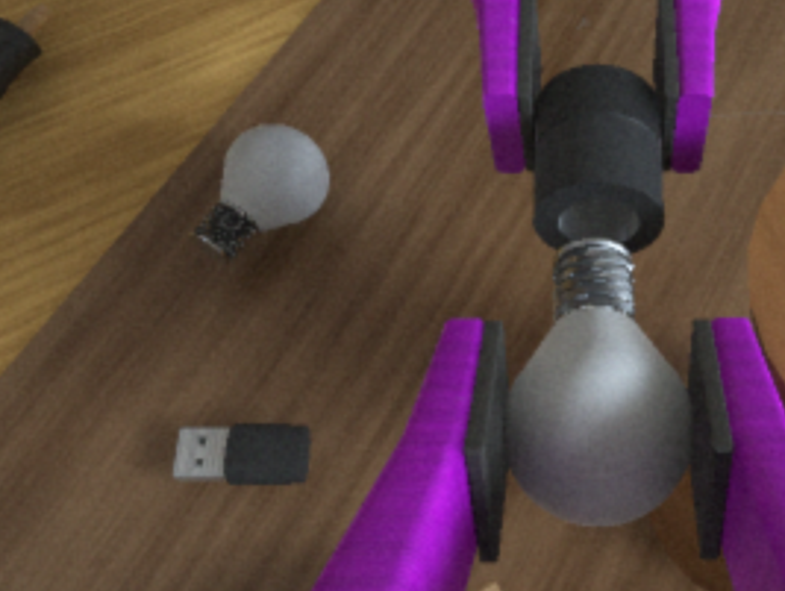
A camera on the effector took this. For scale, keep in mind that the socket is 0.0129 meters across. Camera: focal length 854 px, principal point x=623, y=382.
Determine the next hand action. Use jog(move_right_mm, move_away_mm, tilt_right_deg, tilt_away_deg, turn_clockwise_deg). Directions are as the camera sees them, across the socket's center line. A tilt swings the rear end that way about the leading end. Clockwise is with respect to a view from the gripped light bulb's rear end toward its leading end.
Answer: jog(1.0, 6.5, -2, 2, 0)
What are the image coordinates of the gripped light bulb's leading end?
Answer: x=592, y=260
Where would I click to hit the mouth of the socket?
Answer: x=598, y=223
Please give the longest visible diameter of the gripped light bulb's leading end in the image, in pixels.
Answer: 77 px
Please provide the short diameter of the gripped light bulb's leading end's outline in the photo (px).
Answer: 44 px
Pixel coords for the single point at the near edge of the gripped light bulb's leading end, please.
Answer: x=592, y=237
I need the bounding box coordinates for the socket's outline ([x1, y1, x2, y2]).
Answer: [558, 199, 638, 246]
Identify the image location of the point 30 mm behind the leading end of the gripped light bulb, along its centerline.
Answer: x=599, y=449
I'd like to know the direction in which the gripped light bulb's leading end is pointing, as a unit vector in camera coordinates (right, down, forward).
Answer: [-0.05, -0.90, 0.44]
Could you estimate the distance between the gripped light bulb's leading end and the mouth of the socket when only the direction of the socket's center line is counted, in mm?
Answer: 11 mm
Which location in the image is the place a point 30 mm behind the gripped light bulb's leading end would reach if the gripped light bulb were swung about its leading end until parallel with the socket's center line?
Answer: x=593, y=451
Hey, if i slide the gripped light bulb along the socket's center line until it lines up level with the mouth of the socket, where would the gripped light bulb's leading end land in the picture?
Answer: x=592, y=198
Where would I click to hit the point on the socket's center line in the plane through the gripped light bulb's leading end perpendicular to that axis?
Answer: x=599, y=283
